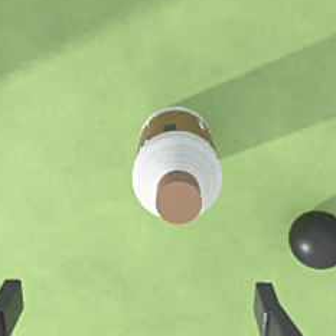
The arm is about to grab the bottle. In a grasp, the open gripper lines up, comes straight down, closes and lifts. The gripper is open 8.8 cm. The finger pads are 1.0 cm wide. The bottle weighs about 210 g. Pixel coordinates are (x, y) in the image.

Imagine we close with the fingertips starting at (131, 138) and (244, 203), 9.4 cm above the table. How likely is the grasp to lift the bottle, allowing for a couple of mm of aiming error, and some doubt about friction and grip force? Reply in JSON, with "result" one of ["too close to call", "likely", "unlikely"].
{"result": "too close to call"}
